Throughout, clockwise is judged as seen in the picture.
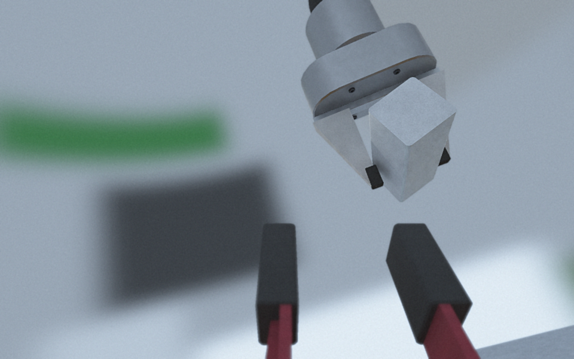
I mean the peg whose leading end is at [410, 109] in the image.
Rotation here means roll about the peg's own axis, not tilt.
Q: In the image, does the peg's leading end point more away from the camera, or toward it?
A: Toward

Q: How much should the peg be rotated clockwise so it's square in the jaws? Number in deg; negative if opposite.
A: 18.4
